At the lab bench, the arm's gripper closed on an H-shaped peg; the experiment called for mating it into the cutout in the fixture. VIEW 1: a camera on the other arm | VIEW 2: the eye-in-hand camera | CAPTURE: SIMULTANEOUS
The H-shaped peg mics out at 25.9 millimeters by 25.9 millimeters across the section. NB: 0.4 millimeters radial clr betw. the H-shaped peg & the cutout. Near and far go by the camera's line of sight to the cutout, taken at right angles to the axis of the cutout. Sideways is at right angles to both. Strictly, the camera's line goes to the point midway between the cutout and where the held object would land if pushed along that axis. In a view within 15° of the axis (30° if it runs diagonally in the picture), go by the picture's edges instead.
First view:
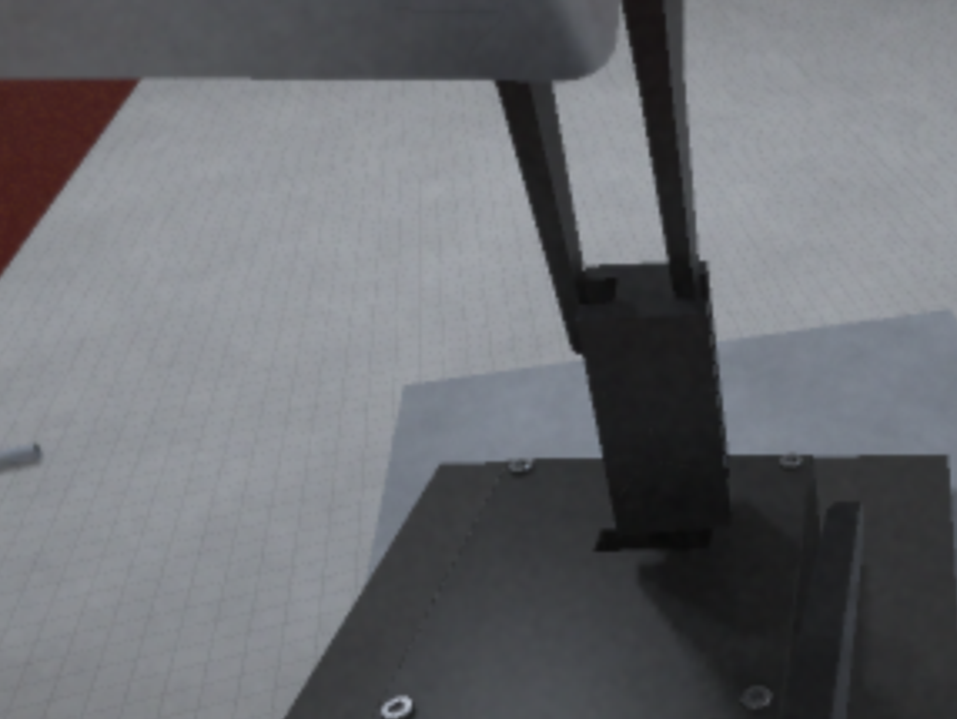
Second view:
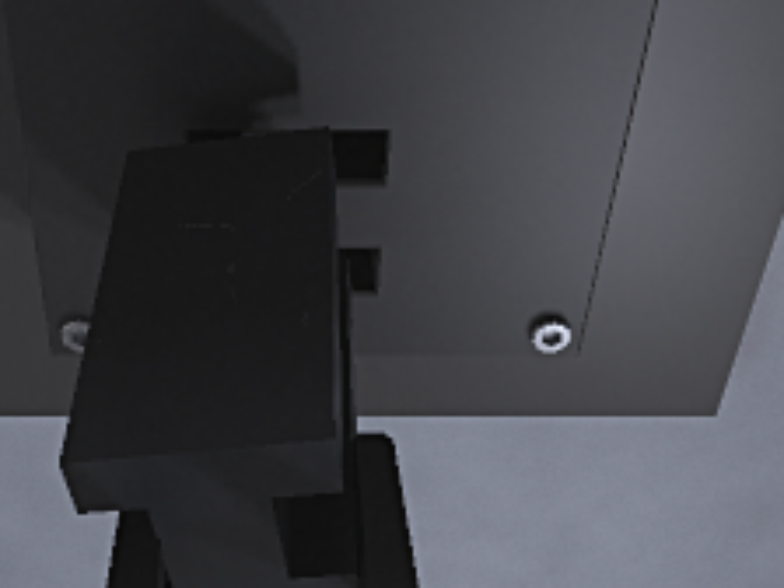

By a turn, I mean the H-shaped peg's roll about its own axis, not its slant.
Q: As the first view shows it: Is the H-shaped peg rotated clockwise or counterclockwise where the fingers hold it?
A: counterclockwise
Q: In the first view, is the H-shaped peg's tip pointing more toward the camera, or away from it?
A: away
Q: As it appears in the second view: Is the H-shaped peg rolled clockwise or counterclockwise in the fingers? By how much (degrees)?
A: 9° counterclockwise
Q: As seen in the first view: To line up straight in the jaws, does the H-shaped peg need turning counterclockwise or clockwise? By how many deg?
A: 9° clockwise
